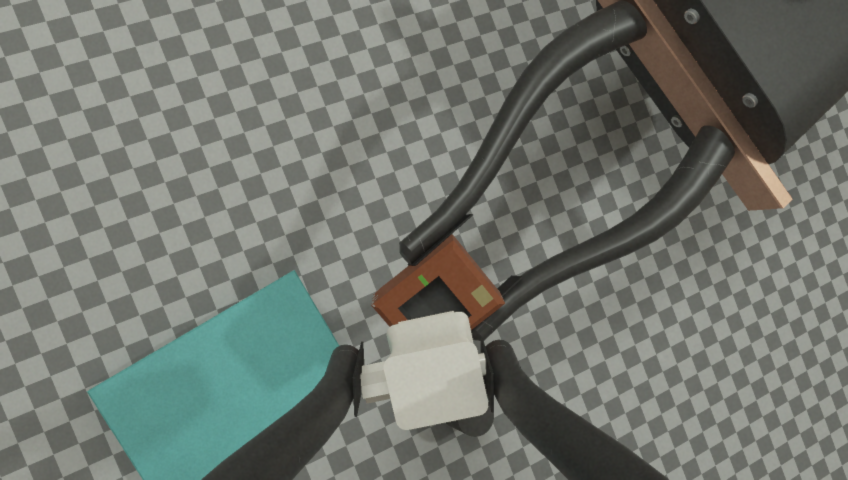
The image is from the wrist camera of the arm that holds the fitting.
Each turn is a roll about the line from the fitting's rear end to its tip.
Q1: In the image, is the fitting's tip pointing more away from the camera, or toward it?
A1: away
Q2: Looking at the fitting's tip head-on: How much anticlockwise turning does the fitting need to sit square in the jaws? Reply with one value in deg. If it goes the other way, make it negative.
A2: 10
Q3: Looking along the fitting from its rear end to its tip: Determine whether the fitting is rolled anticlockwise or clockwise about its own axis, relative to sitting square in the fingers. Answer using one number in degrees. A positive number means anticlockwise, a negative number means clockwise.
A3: 10
